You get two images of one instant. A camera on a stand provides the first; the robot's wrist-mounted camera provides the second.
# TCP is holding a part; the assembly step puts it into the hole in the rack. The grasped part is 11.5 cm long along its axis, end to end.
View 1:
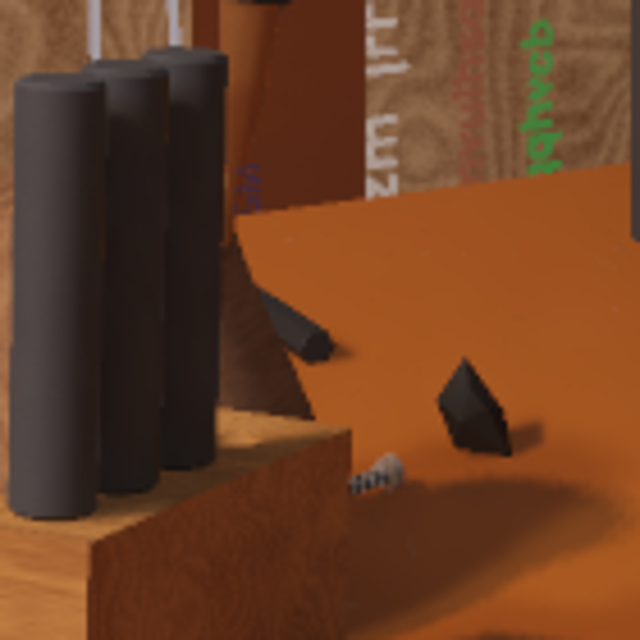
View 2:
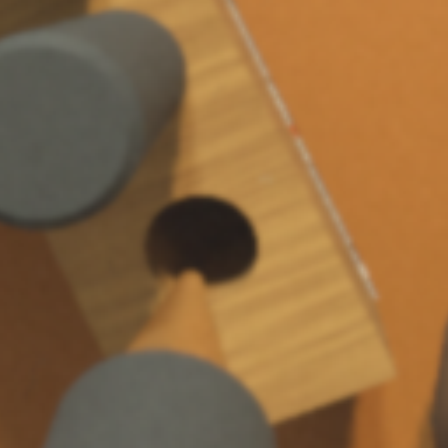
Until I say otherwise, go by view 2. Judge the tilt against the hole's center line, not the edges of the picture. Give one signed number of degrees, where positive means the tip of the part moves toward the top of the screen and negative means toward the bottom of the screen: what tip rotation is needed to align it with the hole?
-6
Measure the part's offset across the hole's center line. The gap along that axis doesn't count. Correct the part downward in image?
Yes
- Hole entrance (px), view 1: [229, 438]
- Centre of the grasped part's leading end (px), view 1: [225, 245]
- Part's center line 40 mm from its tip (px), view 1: [249, 19]
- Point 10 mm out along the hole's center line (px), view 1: [230, 383]
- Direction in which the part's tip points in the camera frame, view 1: [-0.12, 0.98, 0.15]
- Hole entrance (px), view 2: [200, 247]
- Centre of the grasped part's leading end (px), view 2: [190, 284]
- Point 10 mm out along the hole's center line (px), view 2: [197, 261]
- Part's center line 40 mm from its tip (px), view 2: [164, 431]
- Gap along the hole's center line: 35.1 mm
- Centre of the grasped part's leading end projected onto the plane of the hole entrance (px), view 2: [204, 230]
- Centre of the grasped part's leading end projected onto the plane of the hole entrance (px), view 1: [219, 439]
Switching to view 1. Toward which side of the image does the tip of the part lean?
Left
